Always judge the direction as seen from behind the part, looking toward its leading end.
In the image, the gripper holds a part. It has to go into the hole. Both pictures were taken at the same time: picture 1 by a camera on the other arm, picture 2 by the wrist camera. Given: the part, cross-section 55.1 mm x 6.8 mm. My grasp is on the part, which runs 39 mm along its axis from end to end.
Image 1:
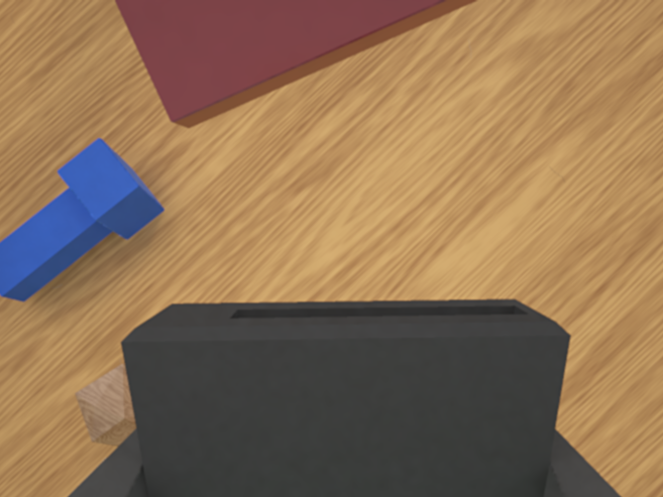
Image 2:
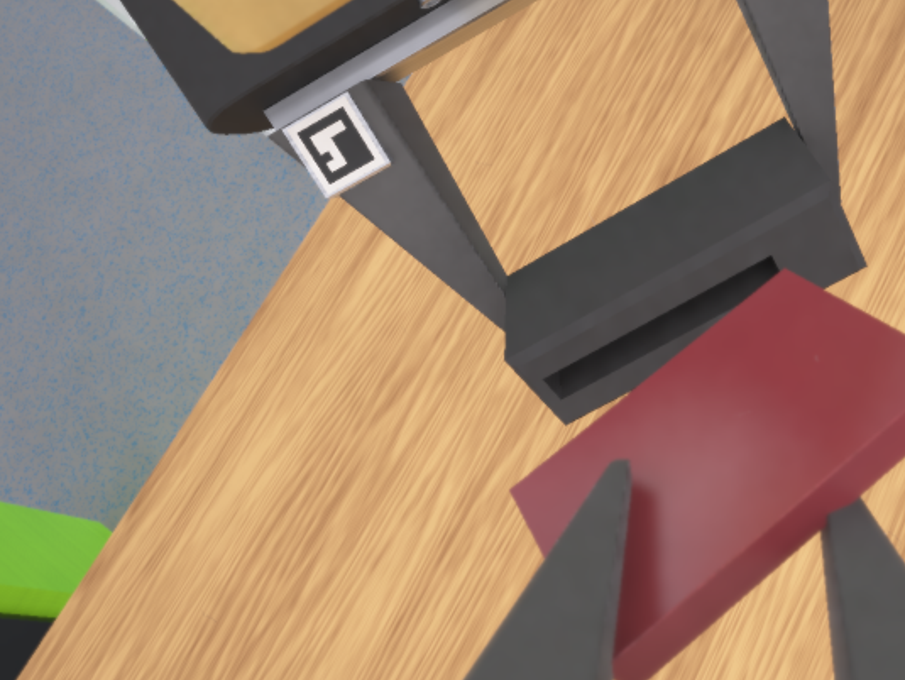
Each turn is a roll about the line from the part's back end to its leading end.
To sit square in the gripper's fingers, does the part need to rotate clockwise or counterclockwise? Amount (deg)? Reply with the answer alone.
28.8° clockwise
